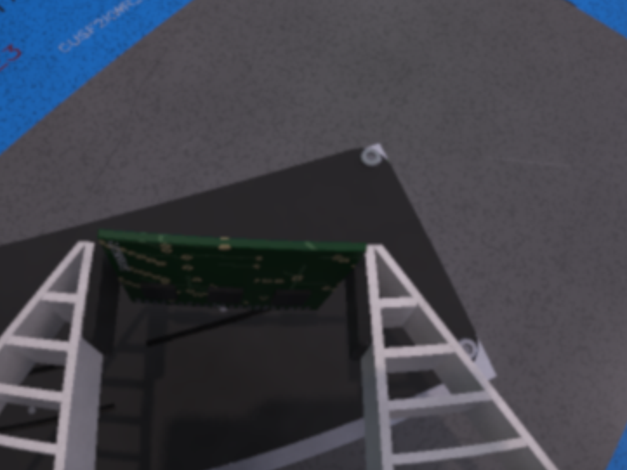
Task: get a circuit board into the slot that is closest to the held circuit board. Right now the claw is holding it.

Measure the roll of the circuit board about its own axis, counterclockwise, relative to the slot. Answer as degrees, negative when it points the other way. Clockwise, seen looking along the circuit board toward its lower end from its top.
-19
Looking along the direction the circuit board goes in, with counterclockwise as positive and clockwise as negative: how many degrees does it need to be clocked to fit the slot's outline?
19°
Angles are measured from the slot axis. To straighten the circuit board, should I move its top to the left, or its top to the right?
Top to the left
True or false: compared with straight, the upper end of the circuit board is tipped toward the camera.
True
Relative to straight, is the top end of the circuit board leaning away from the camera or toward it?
It leans 5 degrees toward the camera.
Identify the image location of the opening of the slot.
(227, 321)
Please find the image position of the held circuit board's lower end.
(224, 305)
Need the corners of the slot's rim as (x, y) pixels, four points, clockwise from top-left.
(145, 340), (306, 292), (308, 298), (147, 347)
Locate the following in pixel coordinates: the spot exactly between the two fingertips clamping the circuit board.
(229, 260)
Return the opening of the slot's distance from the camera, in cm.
15.0 cm
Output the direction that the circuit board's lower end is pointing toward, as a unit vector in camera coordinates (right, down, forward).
[-0.13, 0.53, 0.84]
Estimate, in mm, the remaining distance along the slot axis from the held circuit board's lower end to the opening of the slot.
14.4 mm
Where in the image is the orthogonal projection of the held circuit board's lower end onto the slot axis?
(224, 305)
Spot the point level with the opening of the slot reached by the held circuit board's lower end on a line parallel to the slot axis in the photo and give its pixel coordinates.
(227, 320)
